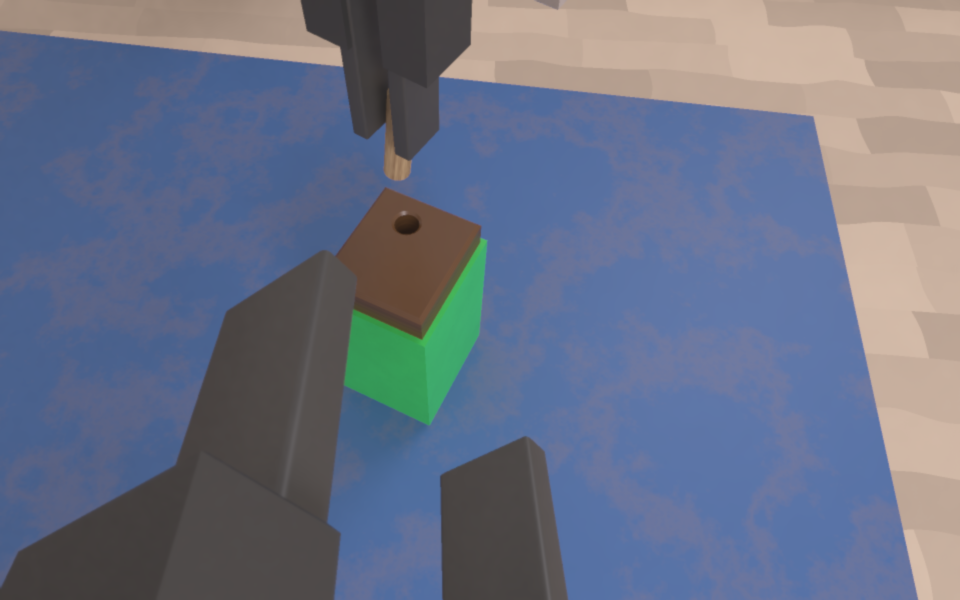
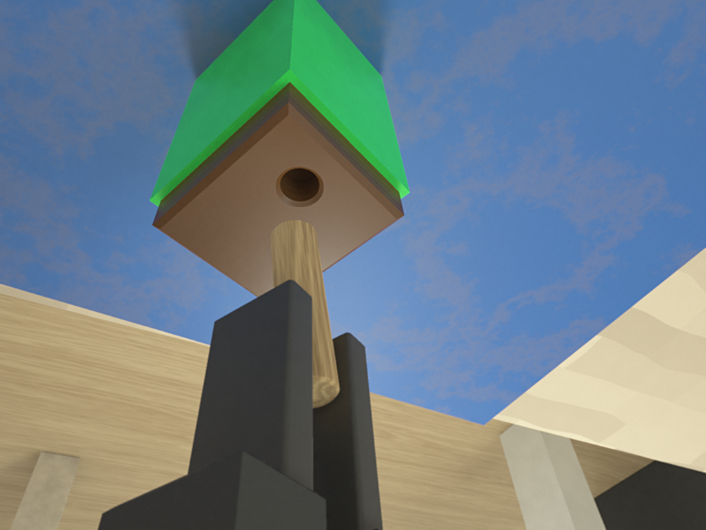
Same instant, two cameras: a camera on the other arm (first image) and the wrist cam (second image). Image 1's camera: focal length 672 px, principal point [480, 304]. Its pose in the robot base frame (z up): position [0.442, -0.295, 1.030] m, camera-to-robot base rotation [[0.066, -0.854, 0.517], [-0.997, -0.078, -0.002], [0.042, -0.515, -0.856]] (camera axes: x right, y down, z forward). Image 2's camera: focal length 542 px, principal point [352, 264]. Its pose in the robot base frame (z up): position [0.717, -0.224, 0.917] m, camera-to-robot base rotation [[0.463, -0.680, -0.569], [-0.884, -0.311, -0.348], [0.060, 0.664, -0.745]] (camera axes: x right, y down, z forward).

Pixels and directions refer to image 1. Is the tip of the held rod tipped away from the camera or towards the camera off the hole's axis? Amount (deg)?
3° away
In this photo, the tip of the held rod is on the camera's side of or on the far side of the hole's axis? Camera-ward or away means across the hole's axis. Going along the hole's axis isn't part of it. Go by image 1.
Far side
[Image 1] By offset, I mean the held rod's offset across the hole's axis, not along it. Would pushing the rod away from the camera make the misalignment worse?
Yes
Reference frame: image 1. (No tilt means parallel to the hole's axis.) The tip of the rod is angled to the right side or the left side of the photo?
It is angled to the left side.
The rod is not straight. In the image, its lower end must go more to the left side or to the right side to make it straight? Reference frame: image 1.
right
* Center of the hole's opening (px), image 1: [406, 222]
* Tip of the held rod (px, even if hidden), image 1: [397, 171]
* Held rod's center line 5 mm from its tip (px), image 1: [397, 163]
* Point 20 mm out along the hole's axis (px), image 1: [404, 194]
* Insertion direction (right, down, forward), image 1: [-0.04, 0.51, 0.86]
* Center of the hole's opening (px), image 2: [299, 187]
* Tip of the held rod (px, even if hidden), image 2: [293, 235]
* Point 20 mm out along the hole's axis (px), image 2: [298, 228]
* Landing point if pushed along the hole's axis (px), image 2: [296, 171]
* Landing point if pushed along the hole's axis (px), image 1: [401, 214]
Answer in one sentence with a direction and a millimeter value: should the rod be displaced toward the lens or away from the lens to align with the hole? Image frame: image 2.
It should be displaced 5 mm away from the lens.
